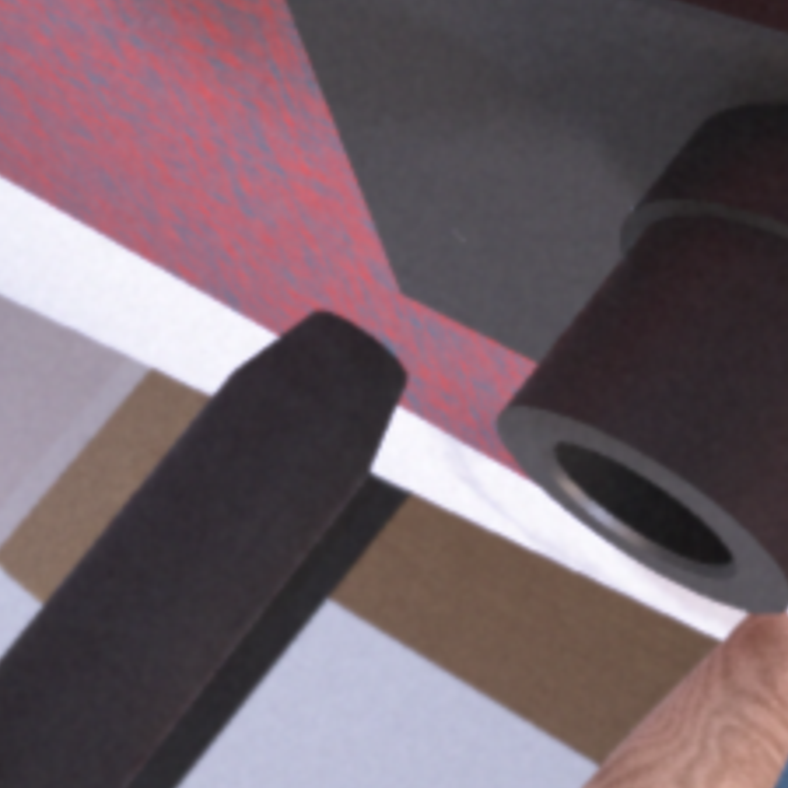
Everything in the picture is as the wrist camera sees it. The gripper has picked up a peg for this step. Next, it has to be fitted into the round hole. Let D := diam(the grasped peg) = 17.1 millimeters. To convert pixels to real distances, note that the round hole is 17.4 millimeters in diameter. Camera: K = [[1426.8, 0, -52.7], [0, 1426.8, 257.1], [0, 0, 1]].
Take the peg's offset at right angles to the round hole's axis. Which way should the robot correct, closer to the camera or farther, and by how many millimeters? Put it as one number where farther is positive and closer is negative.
-8 mm

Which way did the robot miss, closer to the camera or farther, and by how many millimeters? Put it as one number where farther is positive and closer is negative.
+8 mm

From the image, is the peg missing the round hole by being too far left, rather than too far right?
Yes

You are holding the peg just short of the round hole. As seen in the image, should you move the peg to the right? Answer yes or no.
Yes

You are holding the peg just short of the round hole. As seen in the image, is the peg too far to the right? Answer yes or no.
No
